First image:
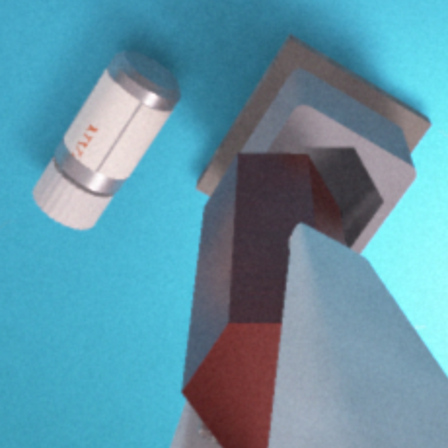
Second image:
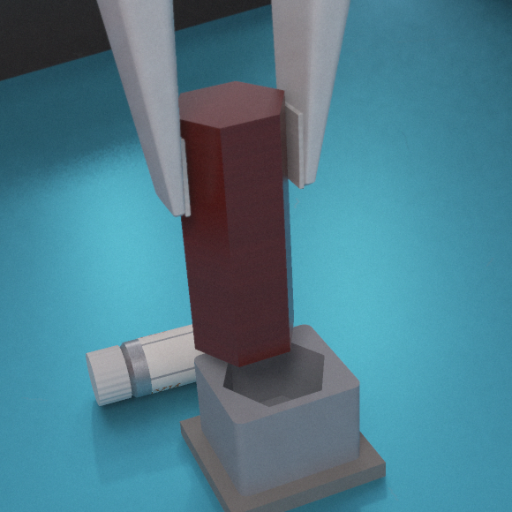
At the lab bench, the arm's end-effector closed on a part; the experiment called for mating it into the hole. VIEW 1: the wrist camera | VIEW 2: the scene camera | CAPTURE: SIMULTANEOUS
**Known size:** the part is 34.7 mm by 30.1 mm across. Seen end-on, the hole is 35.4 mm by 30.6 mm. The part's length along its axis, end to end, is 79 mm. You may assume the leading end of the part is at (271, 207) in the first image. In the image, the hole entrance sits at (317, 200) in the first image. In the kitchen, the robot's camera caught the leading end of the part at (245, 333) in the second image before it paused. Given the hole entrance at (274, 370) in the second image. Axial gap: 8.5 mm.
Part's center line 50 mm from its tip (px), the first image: (274, 310)
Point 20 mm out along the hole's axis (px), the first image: (321, 235)
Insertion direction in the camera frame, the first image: [-0.04, -0.45, 0.89]
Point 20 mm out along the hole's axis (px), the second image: (271, 318)
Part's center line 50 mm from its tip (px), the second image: (235, 195)
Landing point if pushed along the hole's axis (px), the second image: (246, 355)
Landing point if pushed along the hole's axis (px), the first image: (271, 193)

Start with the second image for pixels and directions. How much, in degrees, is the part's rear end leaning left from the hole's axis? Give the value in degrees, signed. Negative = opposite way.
0

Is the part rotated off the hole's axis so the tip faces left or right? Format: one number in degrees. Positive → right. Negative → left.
0

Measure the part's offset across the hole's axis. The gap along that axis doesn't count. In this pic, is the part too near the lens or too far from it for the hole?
Too far

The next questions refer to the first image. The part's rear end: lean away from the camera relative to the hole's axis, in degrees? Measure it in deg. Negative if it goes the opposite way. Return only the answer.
0
